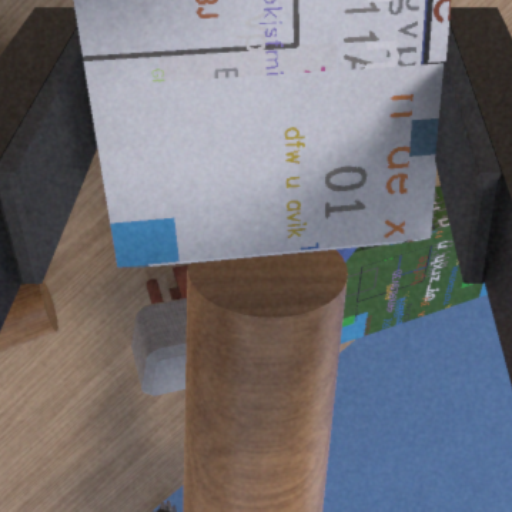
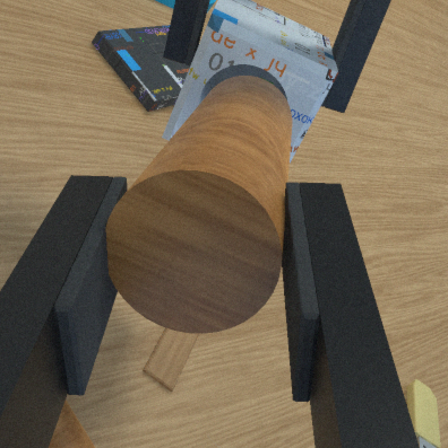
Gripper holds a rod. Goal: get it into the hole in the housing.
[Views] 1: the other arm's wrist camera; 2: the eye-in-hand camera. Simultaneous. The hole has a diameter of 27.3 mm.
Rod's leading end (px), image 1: (268, 266)
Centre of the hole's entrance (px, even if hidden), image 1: (259, 175)
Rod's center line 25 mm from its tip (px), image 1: (260, 387)
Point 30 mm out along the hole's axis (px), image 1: (266, 316)
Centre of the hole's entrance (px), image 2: (243, 108)
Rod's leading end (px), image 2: (245, 122)
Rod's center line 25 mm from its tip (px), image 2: (236, 145)
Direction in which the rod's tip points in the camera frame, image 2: [0.09, -0.38, 0.92]
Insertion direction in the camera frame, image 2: [0.05, -0.52, 0.85]
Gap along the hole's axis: 16.6 mm
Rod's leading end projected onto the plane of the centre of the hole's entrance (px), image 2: (248, 103)
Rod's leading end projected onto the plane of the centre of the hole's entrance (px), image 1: (264, 183)
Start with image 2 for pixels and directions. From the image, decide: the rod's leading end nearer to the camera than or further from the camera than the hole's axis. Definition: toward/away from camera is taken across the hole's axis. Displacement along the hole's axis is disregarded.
Nearer
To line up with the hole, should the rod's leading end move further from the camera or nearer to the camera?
Further
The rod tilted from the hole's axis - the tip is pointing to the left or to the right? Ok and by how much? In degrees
3.4° right
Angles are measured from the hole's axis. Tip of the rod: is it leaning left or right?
Right.
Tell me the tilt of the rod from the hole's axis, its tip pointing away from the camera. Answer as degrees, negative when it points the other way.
8.2
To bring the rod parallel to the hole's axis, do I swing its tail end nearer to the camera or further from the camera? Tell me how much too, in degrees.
8.2° further
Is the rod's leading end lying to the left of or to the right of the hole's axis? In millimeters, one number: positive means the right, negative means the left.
1.2
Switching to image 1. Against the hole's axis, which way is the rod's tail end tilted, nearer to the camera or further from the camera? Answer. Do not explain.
Nearer
